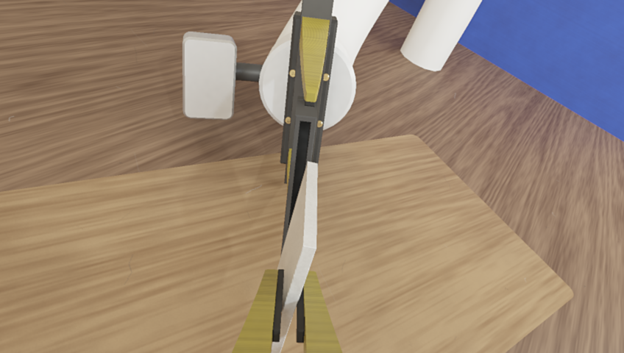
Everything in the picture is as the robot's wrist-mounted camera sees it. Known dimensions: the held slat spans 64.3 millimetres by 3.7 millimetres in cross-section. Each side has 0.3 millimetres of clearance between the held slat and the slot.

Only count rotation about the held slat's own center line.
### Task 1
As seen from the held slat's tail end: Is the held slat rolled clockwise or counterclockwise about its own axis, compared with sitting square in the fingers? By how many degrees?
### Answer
Clockwise, 10°
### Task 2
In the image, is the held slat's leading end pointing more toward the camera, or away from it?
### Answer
Away
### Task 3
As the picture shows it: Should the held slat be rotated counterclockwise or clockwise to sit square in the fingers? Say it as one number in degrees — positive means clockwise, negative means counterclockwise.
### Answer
-10
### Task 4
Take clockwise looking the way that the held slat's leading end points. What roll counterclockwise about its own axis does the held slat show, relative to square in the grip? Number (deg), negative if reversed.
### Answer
-10
